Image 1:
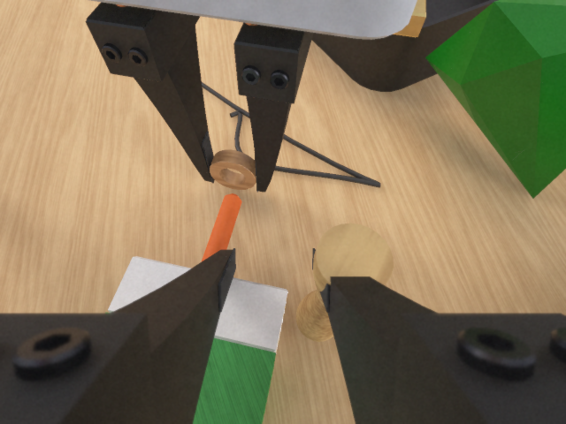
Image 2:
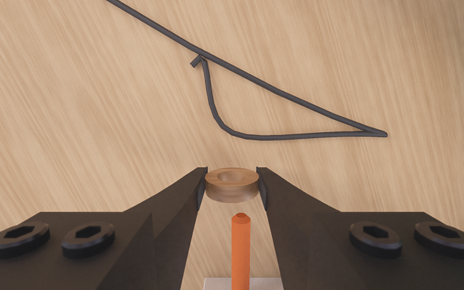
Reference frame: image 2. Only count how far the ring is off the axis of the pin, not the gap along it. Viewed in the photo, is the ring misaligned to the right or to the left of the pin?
Left
